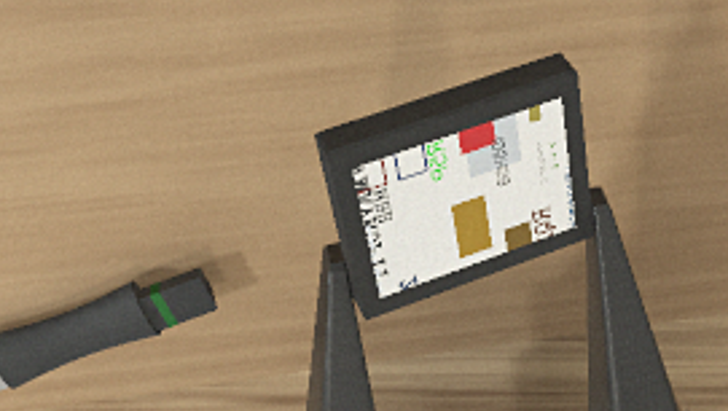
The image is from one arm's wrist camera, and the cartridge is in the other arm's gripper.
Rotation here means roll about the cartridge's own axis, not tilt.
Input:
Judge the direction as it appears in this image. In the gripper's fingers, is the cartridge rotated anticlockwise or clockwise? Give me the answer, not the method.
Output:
Anticlockwise
